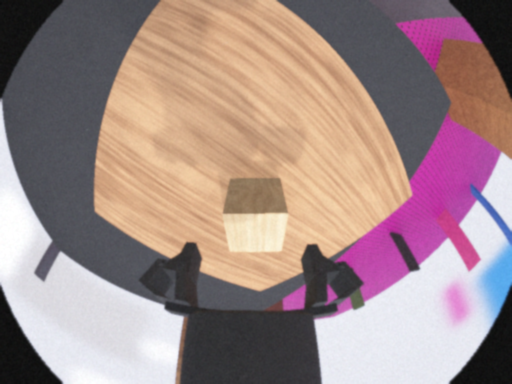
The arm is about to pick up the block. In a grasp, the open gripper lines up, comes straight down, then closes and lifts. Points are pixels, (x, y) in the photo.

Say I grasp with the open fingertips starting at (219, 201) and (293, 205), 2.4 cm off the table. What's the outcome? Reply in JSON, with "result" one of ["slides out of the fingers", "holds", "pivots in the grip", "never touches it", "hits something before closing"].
{"result": "holds"}
